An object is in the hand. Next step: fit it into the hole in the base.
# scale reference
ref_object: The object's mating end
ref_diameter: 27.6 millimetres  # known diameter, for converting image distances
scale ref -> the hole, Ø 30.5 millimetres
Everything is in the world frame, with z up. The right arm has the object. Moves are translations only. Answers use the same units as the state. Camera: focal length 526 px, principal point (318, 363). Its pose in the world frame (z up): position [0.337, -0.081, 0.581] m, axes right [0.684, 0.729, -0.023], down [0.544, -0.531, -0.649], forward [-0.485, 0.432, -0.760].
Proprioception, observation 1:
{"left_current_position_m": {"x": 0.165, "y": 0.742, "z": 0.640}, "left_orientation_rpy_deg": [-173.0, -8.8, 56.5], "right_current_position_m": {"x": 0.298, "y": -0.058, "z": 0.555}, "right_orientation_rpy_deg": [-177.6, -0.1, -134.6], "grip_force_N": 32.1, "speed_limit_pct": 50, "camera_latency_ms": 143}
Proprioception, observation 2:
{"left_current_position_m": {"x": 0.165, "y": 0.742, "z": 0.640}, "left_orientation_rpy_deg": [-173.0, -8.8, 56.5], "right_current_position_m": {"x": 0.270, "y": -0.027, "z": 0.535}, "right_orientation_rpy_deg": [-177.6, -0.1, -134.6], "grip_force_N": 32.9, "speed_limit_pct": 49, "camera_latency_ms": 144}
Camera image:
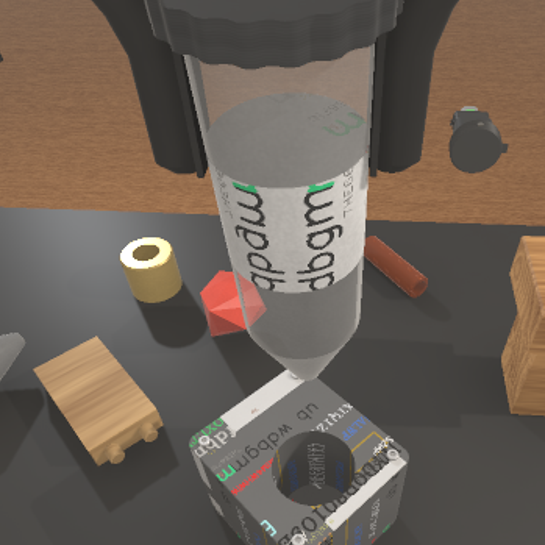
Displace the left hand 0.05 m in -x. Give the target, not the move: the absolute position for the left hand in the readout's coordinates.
{"x": 0.115, "y": 0.742, "z": 0.640}
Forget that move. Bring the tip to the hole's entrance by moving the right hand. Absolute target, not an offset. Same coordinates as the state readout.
{"x": 0.268, "y": -0.026, "z": 0.478}
